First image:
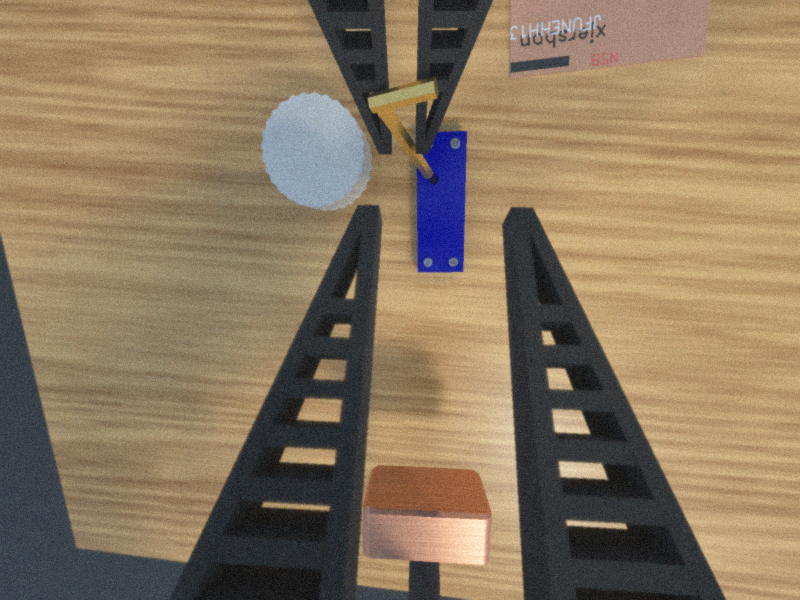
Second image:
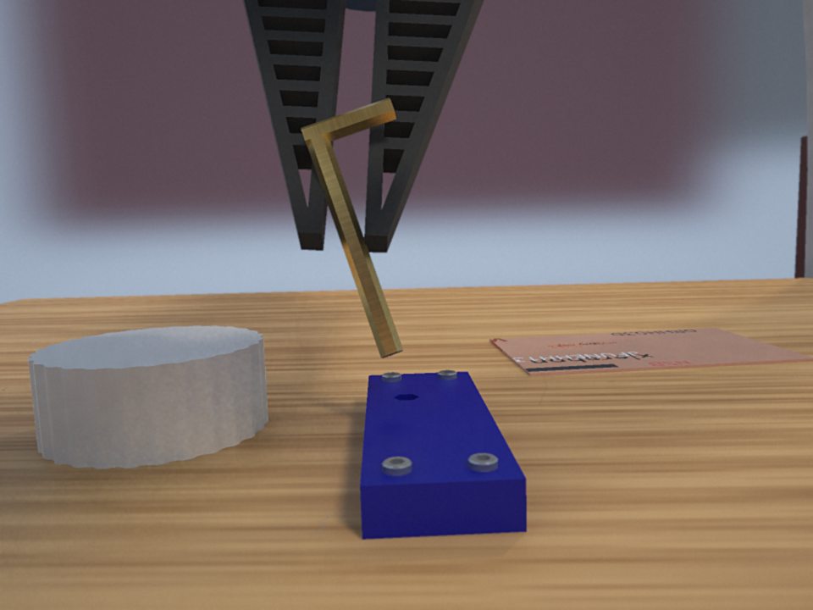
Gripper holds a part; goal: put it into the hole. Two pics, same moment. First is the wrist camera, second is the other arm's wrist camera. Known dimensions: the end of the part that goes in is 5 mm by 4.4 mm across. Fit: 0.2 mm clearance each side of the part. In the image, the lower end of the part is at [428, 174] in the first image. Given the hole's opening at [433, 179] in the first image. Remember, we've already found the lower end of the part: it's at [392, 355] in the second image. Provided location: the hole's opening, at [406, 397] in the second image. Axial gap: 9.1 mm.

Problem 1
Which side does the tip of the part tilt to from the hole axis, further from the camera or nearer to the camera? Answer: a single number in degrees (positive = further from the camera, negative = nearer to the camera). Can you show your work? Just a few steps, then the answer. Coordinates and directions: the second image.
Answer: If it were straight, the part would be seen about 78° from end-on
It's seen about 91° from end-on
Its top leans 91 - 78 = 13° further from the camera, so its tip points nearer to the camera
Answer: -13

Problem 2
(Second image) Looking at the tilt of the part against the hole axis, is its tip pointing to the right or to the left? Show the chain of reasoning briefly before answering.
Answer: Tip at [392, 355]
50 mm back along its center line: [316, 137]
If it were straight, that would be at [384, 111]
The difference has a component of 71.6 px to the left
At about 4.78 px/mm, that's 71.6 / 4.78 = 15.0 mm
Its top leans asin(15.0 / 50) = 17° that way, so its tip points to the right
Answer: right

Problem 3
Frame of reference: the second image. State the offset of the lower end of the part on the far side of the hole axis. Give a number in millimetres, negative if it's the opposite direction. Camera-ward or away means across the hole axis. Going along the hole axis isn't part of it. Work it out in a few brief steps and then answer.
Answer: Tip at [392, 355], hole at [406, 397]
Gap along the axis ≈ 9.1 mm
Pushed straight in, it lands at [394, 396]
Its miss has a component of 0.6 px further from the camera
Scale that way ≈ 1.27 px/mm
Offset = 0.6 / 1.27 = 0.5 mm
Answer: +0.5
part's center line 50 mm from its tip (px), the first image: [380, 103]
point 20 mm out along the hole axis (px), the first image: [434, 169]
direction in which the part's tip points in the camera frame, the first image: [0.36, 0.02, 0.93]
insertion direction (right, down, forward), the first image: [0.07, -0.21, 0.97]
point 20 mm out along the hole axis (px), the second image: [403, 303]
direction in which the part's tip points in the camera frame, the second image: [0.33, 0.94, -0.08]
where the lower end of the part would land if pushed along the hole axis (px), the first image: [428, 178]
